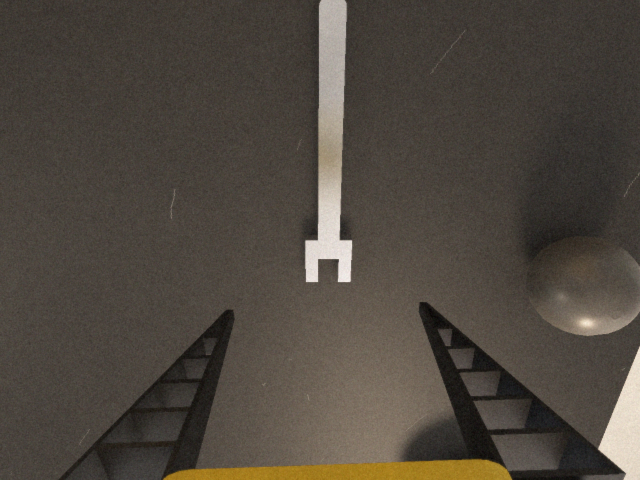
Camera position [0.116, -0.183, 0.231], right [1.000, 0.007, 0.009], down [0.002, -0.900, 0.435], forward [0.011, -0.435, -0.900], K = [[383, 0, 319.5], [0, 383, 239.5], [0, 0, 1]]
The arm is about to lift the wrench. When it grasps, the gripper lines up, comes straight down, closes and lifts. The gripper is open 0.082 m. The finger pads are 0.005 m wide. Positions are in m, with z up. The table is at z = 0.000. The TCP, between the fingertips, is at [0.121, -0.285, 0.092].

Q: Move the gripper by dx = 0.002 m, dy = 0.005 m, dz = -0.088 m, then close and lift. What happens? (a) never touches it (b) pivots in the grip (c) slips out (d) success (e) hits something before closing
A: d
